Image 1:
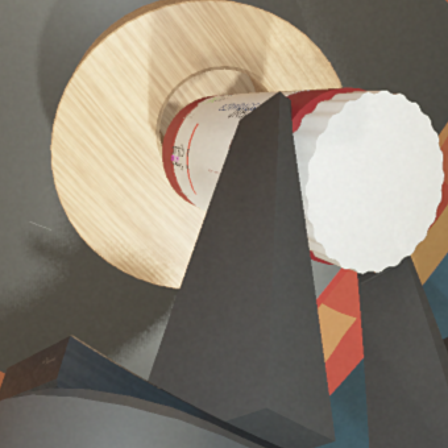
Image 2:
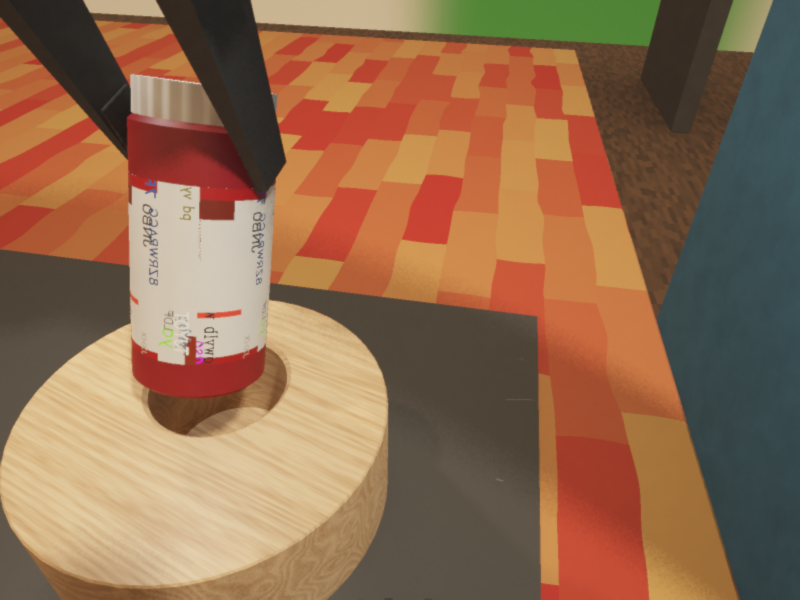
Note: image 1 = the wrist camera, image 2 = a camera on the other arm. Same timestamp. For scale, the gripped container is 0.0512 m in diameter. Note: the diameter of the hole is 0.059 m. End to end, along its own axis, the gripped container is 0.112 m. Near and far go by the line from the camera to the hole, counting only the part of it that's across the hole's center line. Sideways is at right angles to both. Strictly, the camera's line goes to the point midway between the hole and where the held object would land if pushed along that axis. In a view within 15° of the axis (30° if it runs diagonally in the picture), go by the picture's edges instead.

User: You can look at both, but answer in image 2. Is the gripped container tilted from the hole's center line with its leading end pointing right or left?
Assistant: left
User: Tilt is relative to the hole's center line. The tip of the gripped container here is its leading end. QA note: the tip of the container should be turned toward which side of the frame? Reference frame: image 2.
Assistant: Right
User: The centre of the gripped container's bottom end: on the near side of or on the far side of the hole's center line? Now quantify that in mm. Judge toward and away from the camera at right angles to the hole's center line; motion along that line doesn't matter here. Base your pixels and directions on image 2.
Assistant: near side, 6 mm
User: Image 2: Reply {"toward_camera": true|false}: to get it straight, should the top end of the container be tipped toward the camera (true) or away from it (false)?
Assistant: {"toward_camera": true}
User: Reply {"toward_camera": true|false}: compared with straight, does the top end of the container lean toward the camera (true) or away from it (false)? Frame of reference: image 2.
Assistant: {"toward_camera": false}
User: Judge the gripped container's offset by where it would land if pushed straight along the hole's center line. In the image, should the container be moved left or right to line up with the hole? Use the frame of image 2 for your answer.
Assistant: Right
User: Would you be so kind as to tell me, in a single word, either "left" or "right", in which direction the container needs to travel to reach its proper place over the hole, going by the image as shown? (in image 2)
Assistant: right
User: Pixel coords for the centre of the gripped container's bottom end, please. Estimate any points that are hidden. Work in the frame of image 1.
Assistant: (214, 152)
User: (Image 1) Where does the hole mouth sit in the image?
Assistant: (222, 131)
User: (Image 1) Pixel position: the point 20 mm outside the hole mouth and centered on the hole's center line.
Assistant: (230, 145)
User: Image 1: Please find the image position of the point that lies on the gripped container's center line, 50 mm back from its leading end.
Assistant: (268, 162)
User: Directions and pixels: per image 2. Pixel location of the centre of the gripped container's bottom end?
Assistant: (200, 370)
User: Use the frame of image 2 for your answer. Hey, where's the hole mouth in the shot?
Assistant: (218, 380)
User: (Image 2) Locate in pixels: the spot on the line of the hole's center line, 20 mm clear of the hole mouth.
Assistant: (210, 346)
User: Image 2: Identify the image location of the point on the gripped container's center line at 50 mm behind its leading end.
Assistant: (203, 253)
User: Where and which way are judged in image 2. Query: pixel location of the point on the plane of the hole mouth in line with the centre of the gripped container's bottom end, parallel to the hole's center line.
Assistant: (206, 392)
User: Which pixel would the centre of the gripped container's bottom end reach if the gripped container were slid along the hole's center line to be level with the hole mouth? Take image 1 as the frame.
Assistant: (209, 143)
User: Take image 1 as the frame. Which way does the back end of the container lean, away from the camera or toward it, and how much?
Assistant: Toward the camera, 6 degrees.
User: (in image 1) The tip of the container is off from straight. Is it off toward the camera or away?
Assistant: away
